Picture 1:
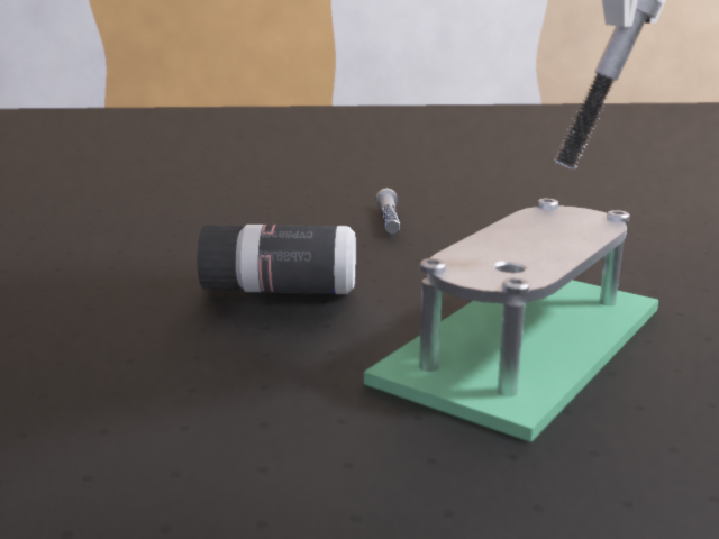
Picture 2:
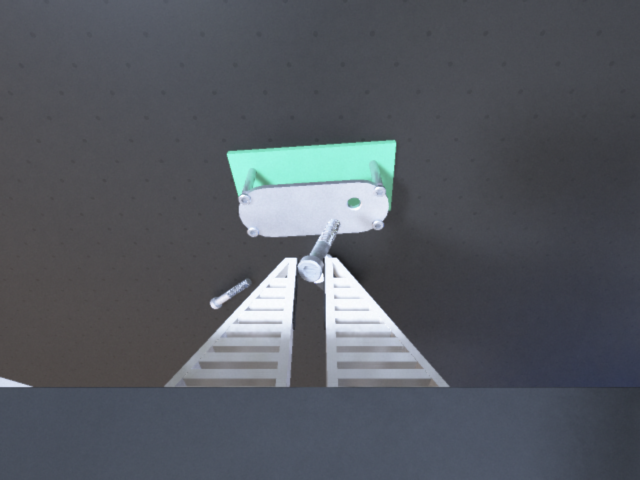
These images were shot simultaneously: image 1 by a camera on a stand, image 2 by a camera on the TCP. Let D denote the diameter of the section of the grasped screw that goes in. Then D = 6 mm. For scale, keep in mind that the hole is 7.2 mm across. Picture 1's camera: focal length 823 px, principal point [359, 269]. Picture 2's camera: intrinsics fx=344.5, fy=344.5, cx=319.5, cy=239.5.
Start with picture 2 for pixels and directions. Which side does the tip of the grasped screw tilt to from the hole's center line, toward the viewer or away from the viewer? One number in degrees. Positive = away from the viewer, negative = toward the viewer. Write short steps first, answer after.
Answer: Tip at [334, 224]
30 mm back along its center line: [317, 255]
If it were straight, that would be at [336, 272]
The difference has a component of 14.8 px toward the viewer
At about 1.78 px/mm, that's 14.8 / 1.78 = 8.3 mm
Its back end leans asin(8.3 / 30) = 16° that way, so its tip points away from the viewer
Answer: 16
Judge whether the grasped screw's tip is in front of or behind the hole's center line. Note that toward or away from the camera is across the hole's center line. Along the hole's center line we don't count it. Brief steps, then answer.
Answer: Picture 2: tip at [334, 224], hole at [354, 203]
Picture 1: tip at [564, 164], hole at [510, 267]
Let g be the gap along the axis, d the offset away from picture 2's camera, and s the offset to the right in picture 2
s ≈ -10.6 mm
In picture 2 it looks 8.2 mm out along the axis: 0.59 g + 0.8 d + 0.04 s = 8.2
In picture 1 it looks 25.9 mm out along the axis: 0.94 g + 0.13 d - 0.32 s = 25.9
Solving: g = 25.0 mm, d = -7.7 mm
Answer: In front
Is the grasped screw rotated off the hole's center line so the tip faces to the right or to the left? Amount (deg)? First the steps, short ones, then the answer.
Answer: Tip at [334, 224]
30 mm back along its center line: [317, 255]
If it were straight, that would be at [336, 272]
The difference has a component of 16.7 px to the left
At about 2.54 px/mm, that's 16.7 / 2.54 = 6.6 mm
Its back end leans asin(6.6 / 30) = 13° that way, so its tip points to the right
Answer: 13 degrees right
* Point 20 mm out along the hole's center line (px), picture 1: [516, 189]
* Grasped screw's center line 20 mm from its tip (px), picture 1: [600, 86]
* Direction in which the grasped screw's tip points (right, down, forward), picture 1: [-0.36, 0.89, 0.29]
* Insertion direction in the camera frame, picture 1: [-0.01, 0.94, 0.35]
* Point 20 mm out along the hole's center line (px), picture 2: [357, 228]
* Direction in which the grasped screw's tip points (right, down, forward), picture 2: [0.25, -0.44, 0.86]
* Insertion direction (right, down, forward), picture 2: [0.00, -0.67, 0.74]
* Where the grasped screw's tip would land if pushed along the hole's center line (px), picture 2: [332, 193]
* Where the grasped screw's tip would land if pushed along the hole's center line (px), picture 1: [555, 261]
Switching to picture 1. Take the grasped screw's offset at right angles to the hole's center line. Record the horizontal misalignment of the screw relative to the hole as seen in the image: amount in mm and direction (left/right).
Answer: 10.9 mm right
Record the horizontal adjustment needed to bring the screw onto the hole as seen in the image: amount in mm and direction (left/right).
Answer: 10.9 mm left
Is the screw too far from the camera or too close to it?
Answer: Too far from the camera, by 7.2 mm.
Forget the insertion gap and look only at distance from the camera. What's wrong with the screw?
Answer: Too far from the camera.
